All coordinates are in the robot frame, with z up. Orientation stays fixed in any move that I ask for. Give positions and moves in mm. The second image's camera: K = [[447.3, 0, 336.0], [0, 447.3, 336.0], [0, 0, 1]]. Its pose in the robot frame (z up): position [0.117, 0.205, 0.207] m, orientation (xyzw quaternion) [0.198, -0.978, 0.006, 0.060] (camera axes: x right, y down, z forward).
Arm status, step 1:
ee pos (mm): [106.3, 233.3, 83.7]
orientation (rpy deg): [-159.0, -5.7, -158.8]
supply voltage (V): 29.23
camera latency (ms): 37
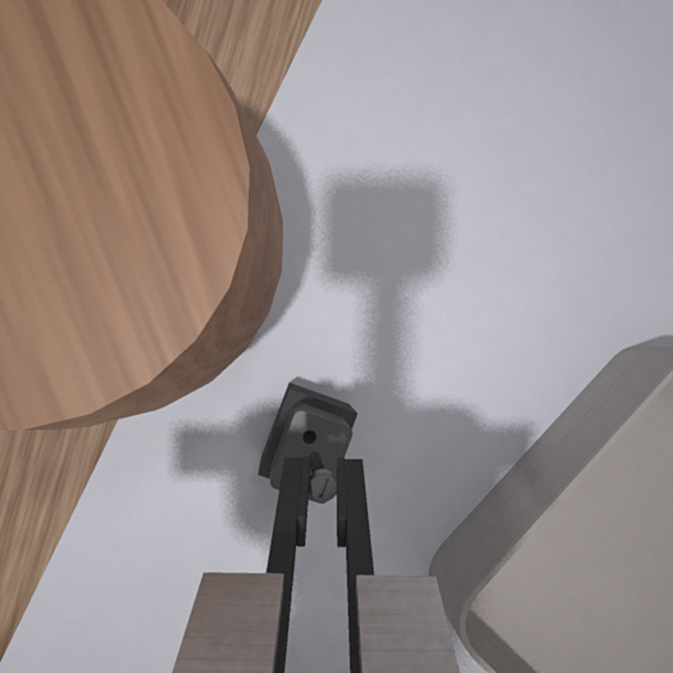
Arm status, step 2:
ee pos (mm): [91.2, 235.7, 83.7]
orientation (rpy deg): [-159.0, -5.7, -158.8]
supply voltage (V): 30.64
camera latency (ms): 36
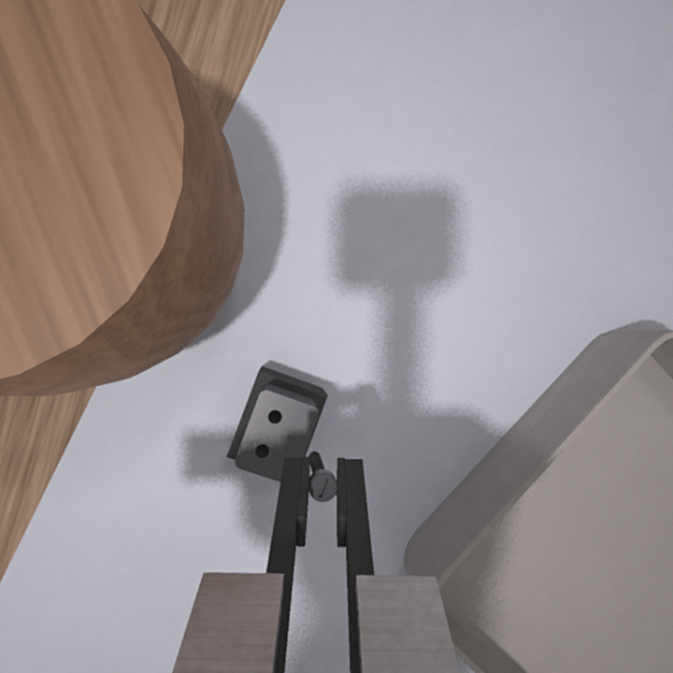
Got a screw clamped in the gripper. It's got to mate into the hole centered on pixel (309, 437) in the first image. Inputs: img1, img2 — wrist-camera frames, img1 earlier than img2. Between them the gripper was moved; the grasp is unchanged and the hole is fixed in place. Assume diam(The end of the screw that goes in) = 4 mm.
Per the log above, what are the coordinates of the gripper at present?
[91.2, 235.7, 83.7]
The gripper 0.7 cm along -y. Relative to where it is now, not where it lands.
[0.0, -7.0, 0.0]
